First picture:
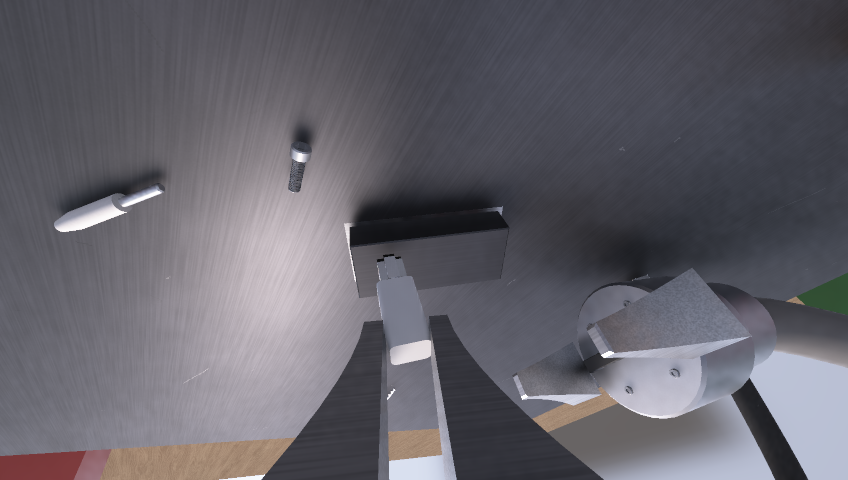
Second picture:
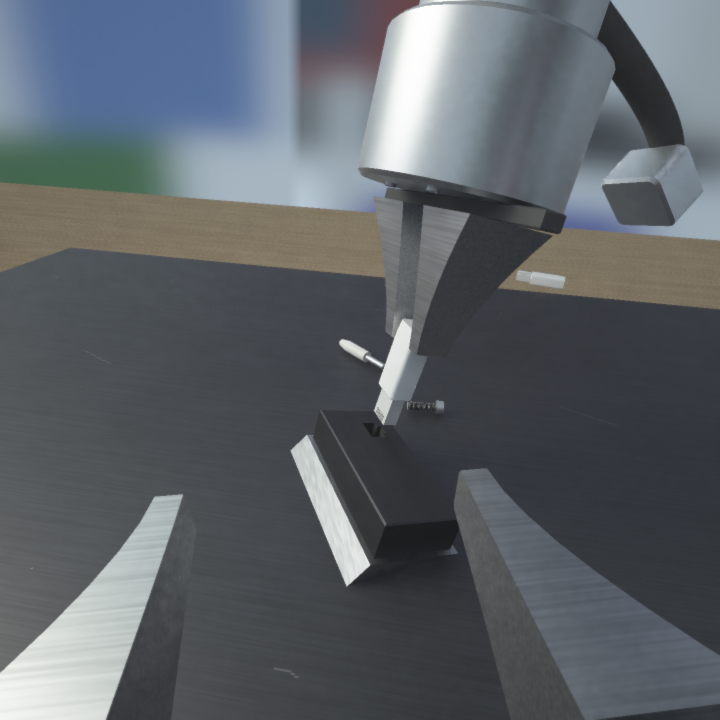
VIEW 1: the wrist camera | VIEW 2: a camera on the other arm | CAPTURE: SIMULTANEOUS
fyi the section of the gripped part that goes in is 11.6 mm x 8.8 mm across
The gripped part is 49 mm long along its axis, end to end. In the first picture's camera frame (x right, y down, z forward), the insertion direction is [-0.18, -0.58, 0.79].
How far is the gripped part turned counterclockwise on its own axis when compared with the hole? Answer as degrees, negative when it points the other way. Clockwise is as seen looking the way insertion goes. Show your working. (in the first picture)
Across its tip, its midline runs from [377, 267] to [402, 263]
Matched to the hole, that would run from [377, 267] to [402, 263]
So it's rolled about 0°
Final answer: 0

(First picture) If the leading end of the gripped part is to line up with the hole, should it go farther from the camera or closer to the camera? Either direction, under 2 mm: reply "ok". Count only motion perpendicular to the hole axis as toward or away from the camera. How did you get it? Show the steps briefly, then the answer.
The first picture: tip at [390, 265], hole at [389, 263]
The second picture: tip at [384, 418], hole at [373, 429]
Let g be the gap along the axis, d the offset away from the first picture's camera, and s the offset to the right in the first picture
s ≈ 0.1 mm
In the first picture it looks 1.0 mm out along the axis: 0.64 g + 0.76 d = 1.0
In the second picture it looks 6.8 mm out along the axis: 0.87 g - 0.28 d - 0.4 s = 6.8
Solving: g = 6.5 mm, d = -4.2 mm
Final answer: Farther
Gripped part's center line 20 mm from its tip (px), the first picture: [397, 295]
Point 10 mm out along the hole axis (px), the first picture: [391, 276]
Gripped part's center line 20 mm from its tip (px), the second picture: [397, 383]
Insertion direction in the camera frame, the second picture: [-0.24, 0.89, 0.39]
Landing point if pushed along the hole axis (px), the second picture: [380, 429]
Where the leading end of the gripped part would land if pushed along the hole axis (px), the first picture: [388, 256]

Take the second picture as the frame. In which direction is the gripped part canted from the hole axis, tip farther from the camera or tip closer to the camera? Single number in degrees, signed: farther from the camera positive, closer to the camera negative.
+2

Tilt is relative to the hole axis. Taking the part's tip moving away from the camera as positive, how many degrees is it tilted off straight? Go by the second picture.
2°
